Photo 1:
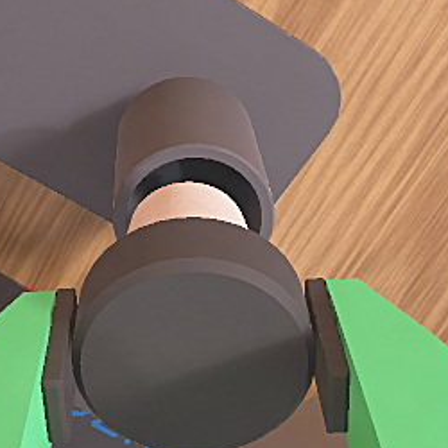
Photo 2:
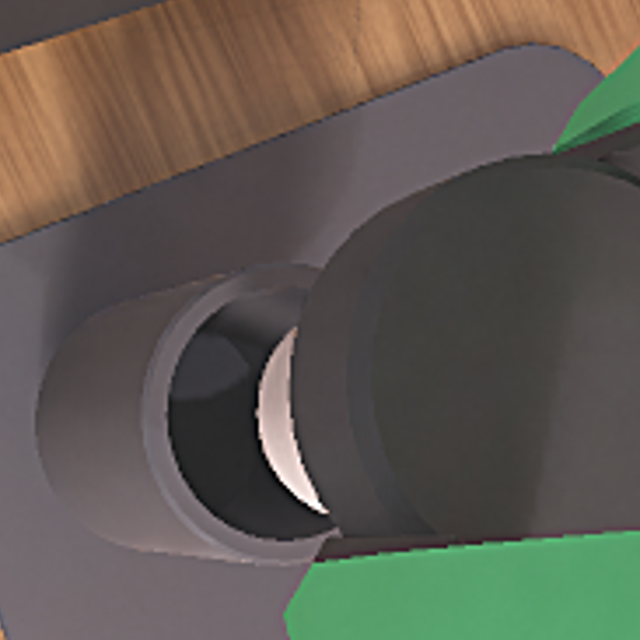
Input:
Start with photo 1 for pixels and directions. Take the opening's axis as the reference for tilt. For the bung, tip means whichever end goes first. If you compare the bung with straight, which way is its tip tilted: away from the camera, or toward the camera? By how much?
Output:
Toward the camera, 2 degrees

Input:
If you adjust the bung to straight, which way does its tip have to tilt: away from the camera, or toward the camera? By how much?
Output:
Away from the camera, 2 degrees

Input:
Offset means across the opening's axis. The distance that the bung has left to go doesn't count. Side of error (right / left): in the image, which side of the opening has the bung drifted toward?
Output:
Left

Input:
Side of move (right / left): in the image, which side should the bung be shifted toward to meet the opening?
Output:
Right

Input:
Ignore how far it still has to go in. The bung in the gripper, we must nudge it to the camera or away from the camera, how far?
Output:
Away from the camera, 1.9 mm.
